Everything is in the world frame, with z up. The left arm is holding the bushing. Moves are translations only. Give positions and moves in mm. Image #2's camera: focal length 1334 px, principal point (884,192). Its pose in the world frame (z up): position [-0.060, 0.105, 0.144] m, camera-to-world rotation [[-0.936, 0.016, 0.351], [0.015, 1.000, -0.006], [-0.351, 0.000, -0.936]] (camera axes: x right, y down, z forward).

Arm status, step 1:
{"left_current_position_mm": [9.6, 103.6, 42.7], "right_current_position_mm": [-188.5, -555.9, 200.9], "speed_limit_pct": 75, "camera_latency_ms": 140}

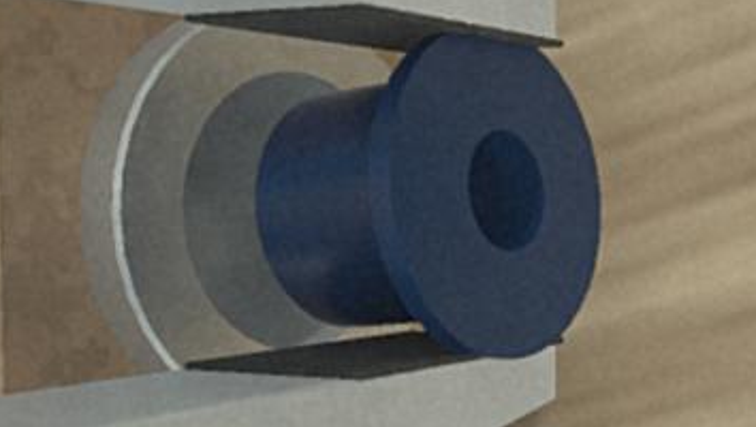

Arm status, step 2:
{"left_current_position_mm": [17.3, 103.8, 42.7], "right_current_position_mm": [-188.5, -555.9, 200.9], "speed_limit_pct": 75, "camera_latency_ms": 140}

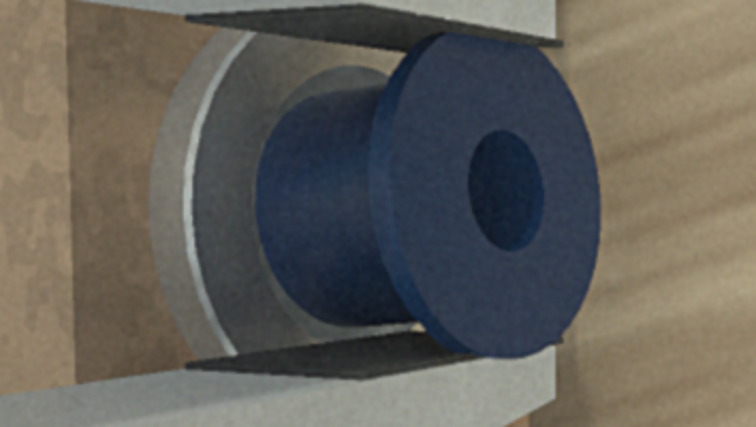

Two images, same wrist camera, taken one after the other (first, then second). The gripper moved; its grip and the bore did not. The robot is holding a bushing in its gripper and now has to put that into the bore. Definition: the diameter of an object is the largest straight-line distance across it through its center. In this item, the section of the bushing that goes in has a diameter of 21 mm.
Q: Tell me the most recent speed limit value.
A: 75%
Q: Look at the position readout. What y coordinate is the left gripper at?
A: 103.8
